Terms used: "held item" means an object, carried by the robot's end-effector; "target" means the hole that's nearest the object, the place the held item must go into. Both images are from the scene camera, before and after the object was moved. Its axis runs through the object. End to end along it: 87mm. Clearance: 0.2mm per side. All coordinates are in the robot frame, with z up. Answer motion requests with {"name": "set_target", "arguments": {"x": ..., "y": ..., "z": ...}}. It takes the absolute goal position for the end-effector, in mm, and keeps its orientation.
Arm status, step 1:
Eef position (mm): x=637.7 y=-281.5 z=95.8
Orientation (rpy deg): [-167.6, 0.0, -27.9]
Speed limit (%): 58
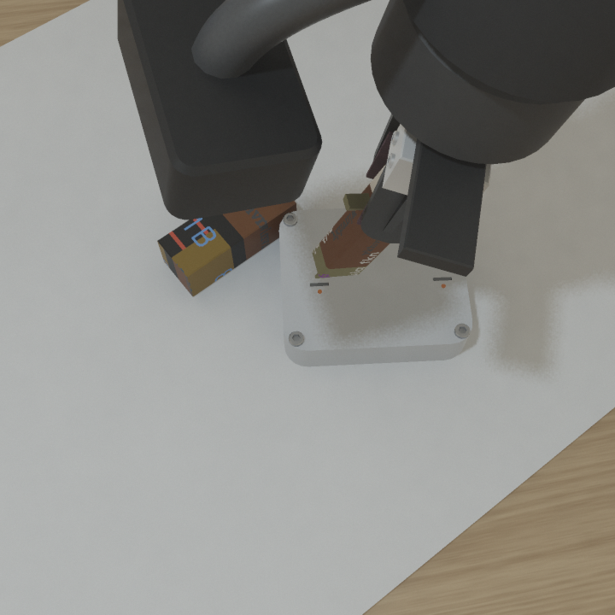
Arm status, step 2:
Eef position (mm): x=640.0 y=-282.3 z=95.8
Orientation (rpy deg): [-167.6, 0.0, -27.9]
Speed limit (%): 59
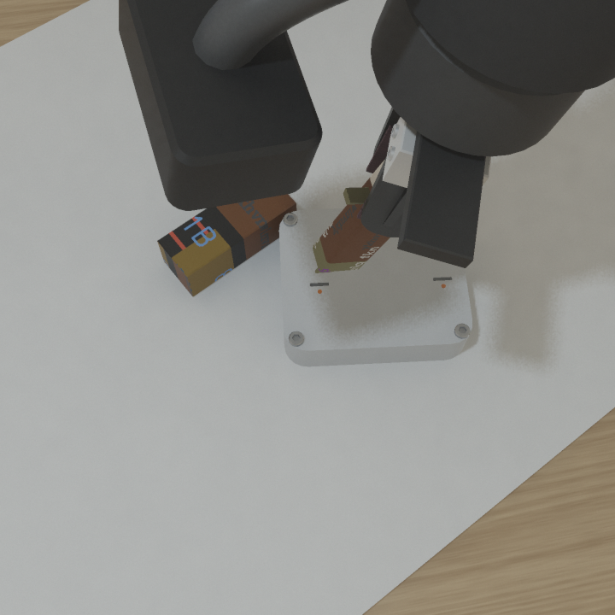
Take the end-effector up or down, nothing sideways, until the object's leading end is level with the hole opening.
{"name": "set_target", "arguments": {"x": 640.0, "y": -282.3, "z": 75.5}}
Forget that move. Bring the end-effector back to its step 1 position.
{"name": "set_target", "arguments": {"x": 637.7, "y": -281.5, "z": 95.8}}
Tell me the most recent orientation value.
[-167.6, 0.0, -27.9]
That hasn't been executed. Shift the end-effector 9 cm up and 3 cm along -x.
{"name": "set_target", "arguments": {"x": 610.0, "y": -282.3, "z": 185.8}}
